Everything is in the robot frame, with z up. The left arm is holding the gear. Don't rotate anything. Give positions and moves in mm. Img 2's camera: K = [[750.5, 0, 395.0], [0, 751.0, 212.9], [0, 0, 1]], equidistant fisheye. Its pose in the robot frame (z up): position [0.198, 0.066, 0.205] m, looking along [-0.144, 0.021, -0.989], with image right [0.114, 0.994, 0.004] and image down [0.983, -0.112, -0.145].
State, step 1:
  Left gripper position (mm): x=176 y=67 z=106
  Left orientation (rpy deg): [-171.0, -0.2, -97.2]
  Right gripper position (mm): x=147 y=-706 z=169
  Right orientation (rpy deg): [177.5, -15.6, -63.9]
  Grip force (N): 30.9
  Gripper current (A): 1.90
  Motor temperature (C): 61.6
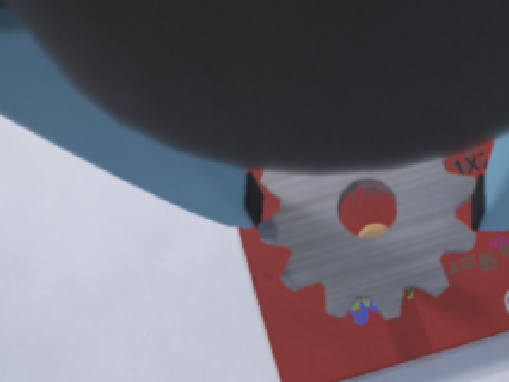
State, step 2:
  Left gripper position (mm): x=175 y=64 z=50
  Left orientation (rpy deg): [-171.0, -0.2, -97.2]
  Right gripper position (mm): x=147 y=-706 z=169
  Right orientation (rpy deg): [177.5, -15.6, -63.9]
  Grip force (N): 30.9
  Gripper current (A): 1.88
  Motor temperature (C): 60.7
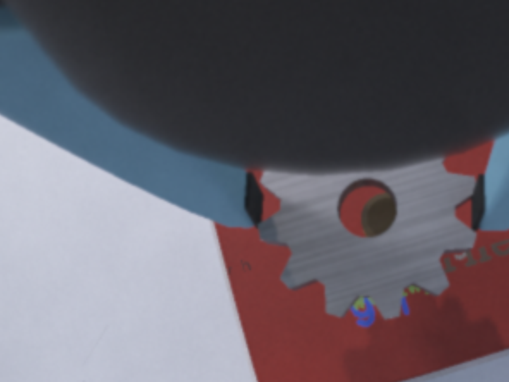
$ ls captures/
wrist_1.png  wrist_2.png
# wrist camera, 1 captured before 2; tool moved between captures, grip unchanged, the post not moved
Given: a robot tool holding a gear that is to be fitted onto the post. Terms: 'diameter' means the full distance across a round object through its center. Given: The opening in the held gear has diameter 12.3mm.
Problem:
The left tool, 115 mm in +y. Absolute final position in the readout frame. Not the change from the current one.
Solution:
x=175 y=179 z=50

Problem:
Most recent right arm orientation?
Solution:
[177.5, -15.6, -63.9]
